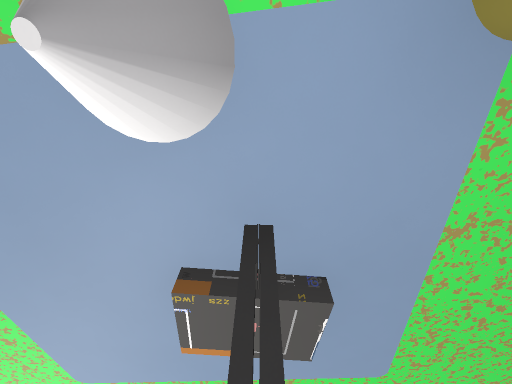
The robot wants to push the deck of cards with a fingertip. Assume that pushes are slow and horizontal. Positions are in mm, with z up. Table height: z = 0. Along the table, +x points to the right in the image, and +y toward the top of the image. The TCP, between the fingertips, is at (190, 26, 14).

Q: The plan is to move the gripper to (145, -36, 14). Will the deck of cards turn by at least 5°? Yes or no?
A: Yes
